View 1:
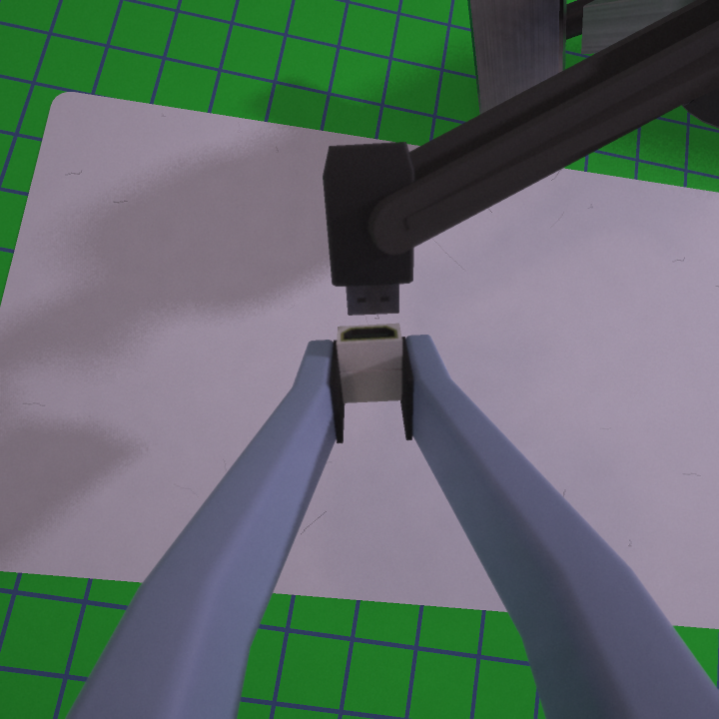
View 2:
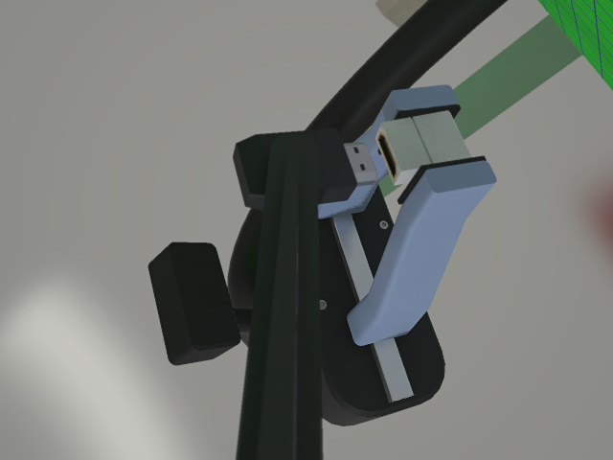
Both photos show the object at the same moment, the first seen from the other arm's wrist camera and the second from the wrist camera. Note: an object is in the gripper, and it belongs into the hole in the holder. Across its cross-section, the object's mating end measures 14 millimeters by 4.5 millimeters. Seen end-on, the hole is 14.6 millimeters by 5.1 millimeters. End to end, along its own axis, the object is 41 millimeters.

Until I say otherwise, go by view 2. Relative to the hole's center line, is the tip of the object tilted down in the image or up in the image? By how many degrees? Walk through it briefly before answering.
Tip at (369, 161)
30 mm back along its center line: (277, 171)
If it were straight, that would be at (274, 179)
The difference has a component of 8.1 px up in the image
At about 3.43 px/mm, that's 8.1 / 3.43 = 2.4 mm
Its back end leans asin(2.4 / 30) = 5° that way, so its tip points down in the image
Answer: 5° down
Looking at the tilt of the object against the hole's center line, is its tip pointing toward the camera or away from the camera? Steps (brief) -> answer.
Tip at (369, 161)
30 mm back along its center line: (277, 171)
If it were straight, that would be at (274, 179)
The difference has a component of 2.4 px toward the camera
At about 0.52 px/mm, that's 2.4 / 0.52 = 4.6 mm
Its back end leans asin(4.6 / 30) = 9° that way, so its tip points away from the camera
Answer: away
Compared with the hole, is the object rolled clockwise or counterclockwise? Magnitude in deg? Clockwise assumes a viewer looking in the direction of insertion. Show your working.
Across its tip, its midline runs from (362, 142) to (376, 180)
Matched to the hole, that would run from (361, 142) to (376, 180)
So it's rolled about 1° clockwise
Answer: 1° clockwise
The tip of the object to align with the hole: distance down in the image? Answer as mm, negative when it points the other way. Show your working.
Tip at (369, 161), hole at (387, 154)
Gap along the axis ≈ 6.8 mm
Pushed straight in, it lands at (389, 157)
Its miss has a component of 3.6 px down in the image
Scale that way ≈ 3.21 px/mm
Offset = 3.6 / 3.21 = 1.1 mm
Answer: -1.1
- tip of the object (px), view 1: (373, 311)
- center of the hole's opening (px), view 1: (368, 333)
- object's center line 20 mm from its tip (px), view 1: (370, 237)
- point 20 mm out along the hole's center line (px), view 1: (365, 268)
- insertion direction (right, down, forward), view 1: [0.05, 0.79, 0.61]
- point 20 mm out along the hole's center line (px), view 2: (327, 165)
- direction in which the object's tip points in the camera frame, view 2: [0.93, -0.13, 0.35]
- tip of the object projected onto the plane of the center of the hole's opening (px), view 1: (374, 332)
